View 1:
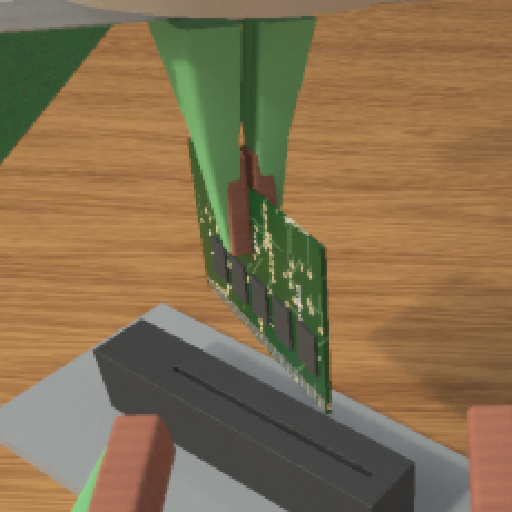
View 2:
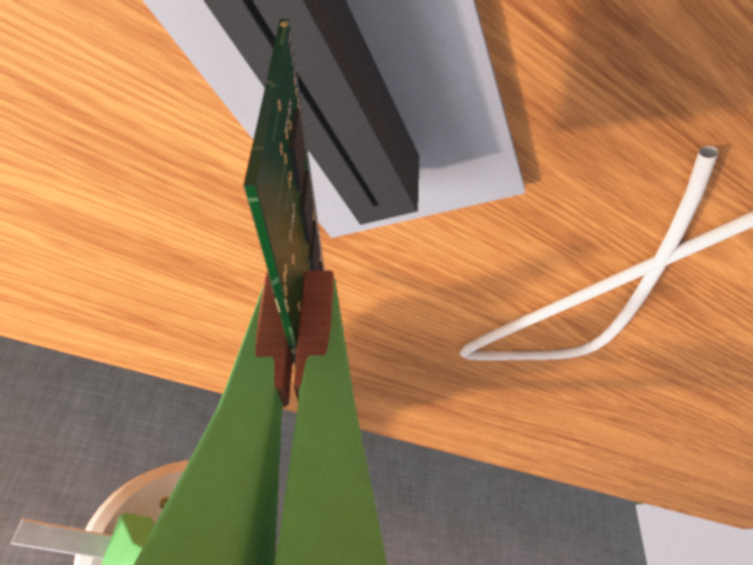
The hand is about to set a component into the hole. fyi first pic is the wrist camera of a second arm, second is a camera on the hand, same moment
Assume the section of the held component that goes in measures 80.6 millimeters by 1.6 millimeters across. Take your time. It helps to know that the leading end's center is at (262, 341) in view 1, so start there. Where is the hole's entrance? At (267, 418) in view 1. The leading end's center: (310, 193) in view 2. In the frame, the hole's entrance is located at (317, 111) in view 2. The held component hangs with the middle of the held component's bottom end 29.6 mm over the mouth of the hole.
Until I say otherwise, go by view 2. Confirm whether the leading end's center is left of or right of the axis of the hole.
Right
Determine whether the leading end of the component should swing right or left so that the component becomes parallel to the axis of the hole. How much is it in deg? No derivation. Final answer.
3.3° right
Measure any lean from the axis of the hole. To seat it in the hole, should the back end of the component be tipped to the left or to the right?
left
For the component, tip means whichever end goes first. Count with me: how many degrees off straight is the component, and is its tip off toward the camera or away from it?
7.2 degrees, away from the camera.
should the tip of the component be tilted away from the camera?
no
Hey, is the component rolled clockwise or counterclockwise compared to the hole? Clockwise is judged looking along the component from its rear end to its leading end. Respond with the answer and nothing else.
Clockwise
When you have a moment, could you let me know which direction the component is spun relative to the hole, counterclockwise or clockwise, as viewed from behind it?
Clockwise
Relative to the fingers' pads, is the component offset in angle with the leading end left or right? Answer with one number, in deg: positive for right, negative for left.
0.0
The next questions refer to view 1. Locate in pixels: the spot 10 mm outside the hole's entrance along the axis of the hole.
(263, 394)
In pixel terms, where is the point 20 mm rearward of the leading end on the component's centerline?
(256, 278)
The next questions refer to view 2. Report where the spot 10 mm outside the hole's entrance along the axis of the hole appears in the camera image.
(312, 136)
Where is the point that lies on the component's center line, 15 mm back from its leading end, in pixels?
(306, 237)
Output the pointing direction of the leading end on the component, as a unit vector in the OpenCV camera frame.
[-0.02, -0.78, 0.63]
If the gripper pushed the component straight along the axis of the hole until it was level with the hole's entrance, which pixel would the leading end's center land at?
(325, 112)
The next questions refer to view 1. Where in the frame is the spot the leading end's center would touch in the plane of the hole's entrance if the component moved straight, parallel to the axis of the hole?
(274, 415)
